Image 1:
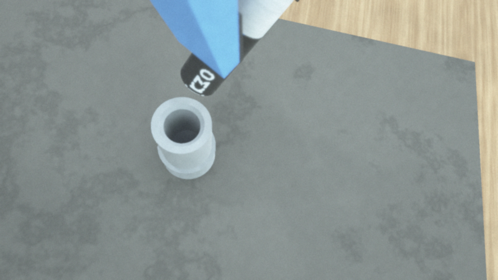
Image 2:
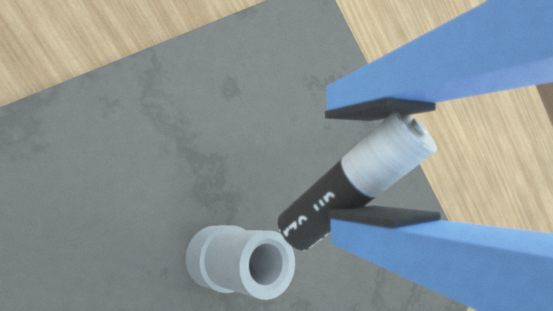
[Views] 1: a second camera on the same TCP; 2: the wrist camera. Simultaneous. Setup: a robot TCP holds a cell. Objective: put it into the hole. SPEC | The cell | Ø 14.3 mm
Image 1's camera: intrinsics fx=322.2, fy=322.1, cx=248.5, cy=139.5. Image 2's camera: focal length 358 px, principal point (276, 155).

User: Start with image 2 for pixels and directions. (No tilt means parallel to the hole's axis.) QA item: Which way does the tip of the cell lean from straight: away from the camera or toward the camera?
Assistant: The tip leans 5° toward the camera.
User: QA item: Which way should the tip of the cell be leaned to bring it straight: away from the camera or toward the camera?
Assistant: The tip should be leaned 5° away from the camera.
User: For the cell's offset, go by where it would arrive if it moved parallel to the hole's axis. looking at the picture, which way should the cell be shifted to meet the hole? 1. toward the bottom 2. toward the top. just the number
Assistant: 1
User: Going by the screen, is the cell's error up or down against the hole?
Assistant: The error is up on the screen.
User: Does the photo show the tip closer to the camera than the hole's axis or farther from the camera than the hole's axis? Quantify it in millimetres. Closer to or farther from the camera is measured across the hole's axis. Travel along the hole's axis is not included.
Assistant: 4.1 mm closer
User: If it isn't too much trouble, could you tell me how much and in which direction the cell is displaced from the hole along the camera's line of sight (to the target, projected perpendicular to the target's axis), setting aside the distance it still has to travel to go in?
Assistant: 4.1 mm toward the camera
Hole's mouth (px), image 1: (181, 124)
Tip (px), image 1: (198, 79)
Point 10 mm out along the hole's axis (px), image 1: (179, 115)
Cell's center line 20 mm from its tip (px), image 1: (227, 42)
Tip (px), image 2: (294, 231)
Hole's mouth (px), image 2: (268, 264)
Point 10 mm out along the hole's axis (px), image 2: (284, 266)
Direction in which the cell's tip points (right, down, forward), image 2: [-0.59, 0.62, 0.51]
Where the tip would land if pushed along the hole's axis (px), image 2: (262, 230)
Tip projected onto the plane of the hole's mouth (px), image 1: (200, 101)
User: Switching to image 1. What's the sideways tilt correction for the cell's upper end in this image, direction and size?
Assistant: Left, 30°
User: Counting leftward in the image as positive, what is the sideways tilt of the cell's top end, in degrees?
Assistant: -30°
